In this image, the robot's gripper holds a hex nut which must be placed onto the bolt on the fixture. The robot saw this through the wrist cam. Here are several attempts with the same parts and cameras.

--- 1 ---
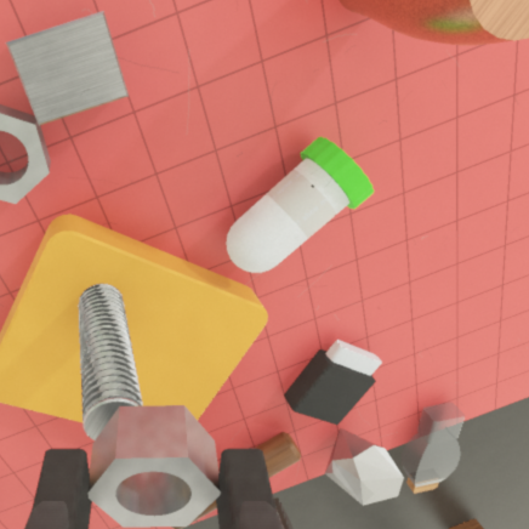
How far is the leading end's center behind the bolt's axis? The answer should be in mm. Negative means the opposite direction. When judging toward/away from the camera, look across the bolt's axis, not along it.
+3.0
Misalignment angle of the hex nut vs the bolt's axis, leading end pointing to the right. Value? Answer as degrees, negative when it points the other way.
+9.6
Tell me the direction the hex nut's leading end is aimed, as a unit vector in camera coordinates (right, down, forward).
[0.00, -0.52, 0.85]
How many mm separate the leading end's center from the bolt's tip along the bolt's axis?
5.1 mm

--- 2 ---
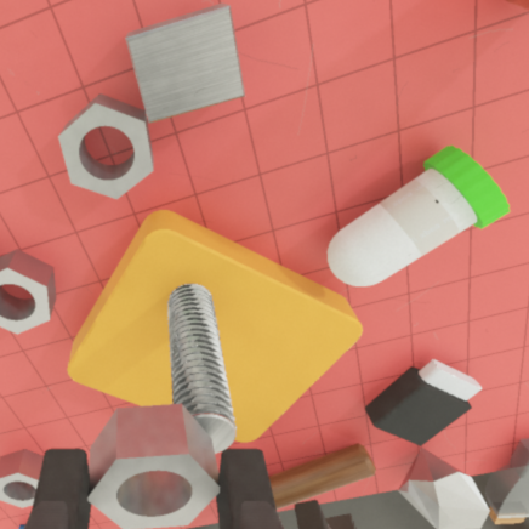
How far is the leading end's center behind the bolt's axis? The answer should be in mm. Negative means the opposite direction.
-1.0
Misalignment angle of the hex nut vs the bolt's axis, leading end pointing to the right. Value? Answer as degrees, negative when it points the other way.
-3.5
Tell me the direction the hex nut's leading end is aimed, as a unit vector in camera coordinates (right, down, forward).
[-0.06, -0.50, 0.86]
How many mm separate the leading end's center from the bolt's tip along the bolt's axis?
1.7 mm

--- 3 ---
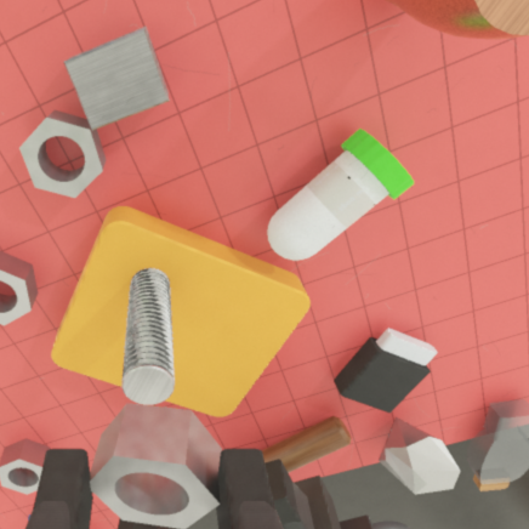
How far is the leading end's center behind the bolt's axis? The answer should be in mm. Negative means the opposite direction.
-4.7
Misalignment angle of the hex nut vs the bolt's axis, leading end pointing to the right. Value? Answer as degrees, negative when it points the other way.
+8.8
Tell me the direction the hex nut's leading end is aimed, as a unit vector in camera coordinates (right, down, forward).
[0.16, -0.55, 0.82]
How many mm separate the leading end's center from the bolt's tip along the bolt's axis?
22.4 mm

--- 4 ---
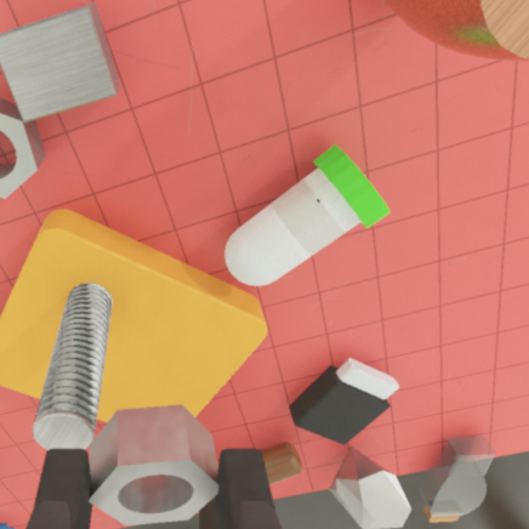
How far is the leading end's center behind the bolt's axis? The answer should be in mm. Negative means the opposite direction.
-3.8
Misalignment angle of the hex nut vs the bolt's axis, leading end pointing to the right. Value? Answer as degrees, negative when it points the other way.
-4.8
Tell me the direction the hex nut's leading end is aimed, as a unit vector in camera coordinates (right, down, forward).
[-0.08, -0.59, 0.81]
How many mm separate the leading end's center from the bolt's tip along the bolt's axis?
1.9 mm

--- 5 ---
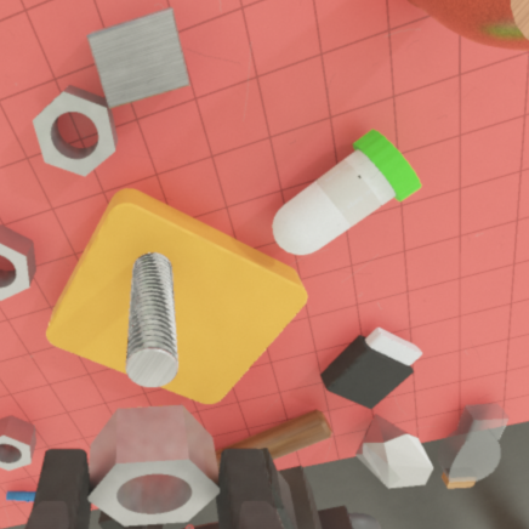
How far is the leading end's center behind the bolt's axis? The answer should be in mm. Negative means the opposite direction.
-1.6
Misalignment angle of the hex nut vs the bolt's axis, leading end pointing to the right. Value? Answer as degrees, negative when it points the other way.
-2.8
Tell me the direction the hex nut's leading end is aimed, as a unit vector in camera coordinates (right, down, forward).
[-0.05, -0.57, 0.82]
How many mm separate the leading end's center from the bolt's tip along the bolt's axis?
25.4 mm

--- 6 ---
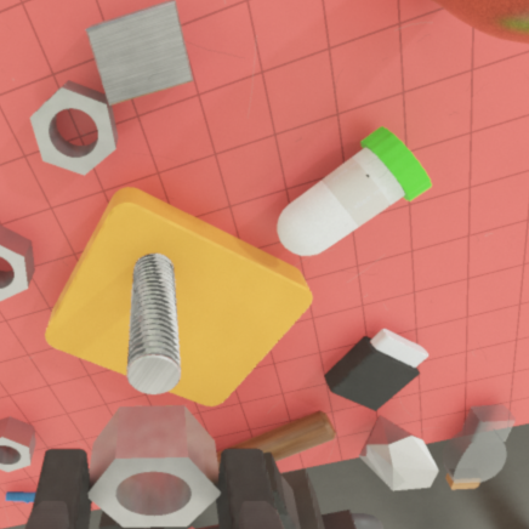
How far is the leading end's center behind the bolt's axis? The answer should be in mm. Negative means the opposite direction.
0.0
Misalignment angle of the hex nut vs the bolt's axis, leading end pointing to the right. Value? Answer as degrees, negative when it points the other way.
0.0
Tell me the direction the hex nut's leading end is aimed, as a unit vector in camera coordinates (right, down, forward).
[0.00, -0.52, 0.85]
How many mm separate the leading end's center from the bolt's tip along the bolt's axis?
21.3 mm

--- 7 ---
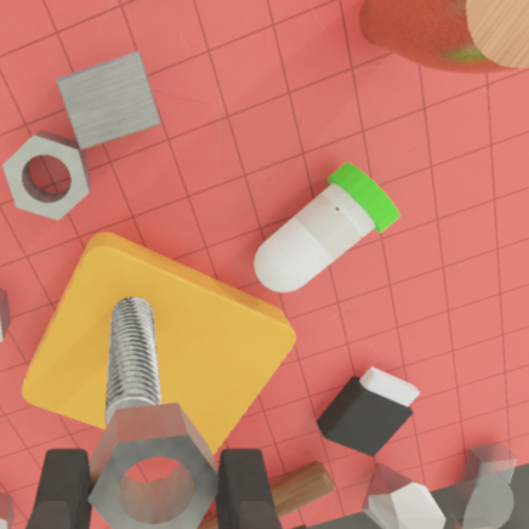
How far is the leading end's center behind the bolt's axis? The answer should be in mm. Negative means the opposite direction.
+0.2
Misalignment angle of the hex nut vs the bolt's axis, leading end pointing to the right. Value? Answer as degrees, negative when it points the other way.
-4.1
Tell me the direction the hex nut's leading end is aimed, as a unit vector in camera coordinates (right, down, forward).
[-0.12, -0.21, 0.97]
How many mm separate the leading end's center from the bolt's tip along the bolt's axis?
10.9 mm

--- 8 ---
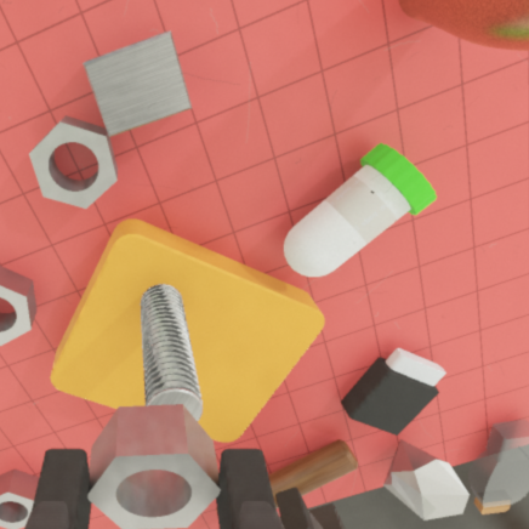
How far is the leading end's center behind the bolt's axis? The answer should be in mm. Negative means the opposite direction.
-1.7
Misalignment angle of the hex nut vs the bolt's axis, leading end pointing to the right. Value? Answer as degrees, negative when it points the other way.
+1.4
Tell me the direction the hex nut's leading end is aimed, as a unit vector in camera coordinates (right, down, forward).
[-0.03, -0.48, 0.87]
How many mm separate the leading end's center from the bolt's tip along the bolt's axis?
10.8 mm
